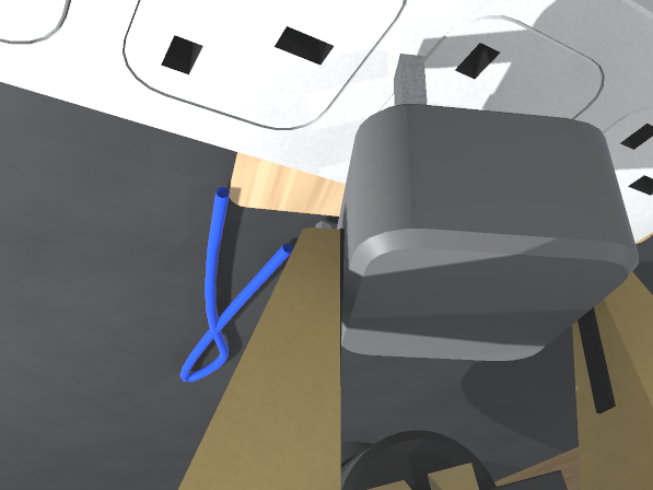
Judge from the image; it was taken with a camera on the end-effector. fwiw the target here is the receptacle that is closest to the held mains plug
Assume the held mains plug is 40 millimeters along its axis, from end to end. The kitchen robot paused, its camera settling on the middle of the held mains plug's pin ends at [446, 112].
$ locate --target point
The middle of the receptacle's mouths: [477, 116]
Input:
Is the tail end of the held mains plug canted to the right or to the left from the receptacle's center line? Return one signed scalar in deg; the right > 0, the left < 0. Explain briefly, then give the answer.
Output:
Leading end at [446, 112]
30 mm back along its center line: [460, 257]
If it were straight, that would be at [480, 250]
The difference has a component of 21.9 px to the left
At about 6.41 px/mm, that's 21.9 / 6.41 = 3.4 mm
Its tail end leans asin(3.4 / 30) = 7° that way, so its leading end points to the right
Answer: -7
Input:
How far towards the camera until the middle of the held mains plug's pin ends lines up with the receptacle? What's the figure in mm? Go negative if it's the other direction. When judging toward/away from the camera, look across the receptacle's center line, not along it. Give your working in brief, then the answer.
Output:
Leading end at [446, 112], receptacle at [477, 116]
Gap along the axis ≈ 2.2 mm
Pushed straight in, it lands at [444, 103]
Its miss has a component of 21.7 px nearer to the camera
Scale that way ≈ 3.48 px/mm
Offset = 21.7 / 3.48 = 6.2 mm
Answer: -6.2
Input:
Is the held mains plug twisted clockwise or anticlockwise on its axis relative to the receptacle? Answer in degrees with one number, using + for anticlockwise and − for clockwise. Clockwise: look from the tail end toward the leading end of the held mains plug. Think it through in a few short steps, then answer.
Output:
Across its leading end, its midline runs from [386, 106] to [505, 117]
Matched to the receptacle, that would run from [396, 89] to [492, 132]
So it's rolled about 24° anticlockwise
Answer: 24
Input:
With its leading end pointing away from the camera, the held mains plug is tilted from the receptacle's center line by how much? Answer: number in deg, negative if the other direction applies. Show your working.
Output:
If it were straight, the held mains plug would be seen about 48° from end-on
It's seen about 50° from end-on
Its tail end leans 50 - 48 = 2° further from the camera, so its leading end points nearer to the camera
Answer: -2
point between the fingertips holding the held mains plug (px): [458, 243]
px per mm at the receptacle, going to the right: 5.2
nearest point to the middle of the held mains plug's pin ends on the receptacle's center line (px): [480, 125]
